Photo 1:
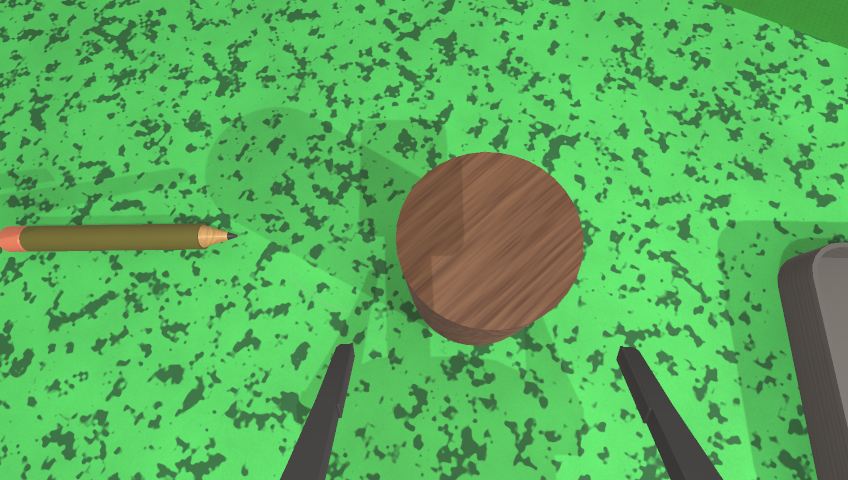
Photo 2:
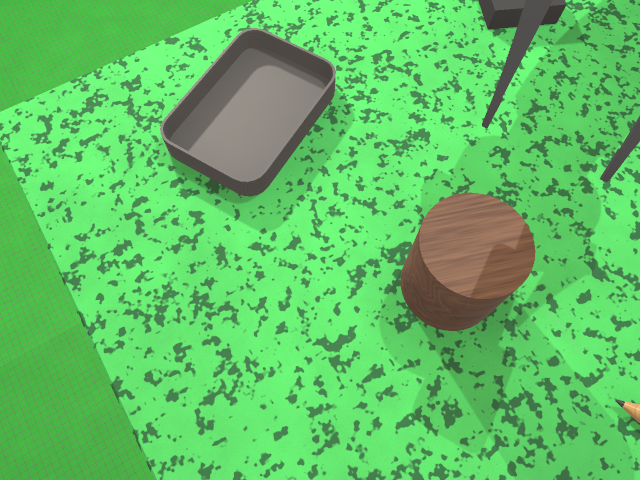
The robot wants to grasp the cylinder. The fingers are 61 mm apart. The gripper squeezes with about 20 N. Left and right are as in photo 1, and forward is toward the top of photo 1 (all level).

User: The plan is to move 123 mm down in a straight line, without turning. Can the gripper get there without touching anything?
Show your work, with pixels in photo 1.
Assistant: Path of the gripper's tip: [484, 350] to [461, 365]
Height above the table: 112 mm to -12 mm
After 111 mm, a finger hits the table at [528, 368].
Answer: No.
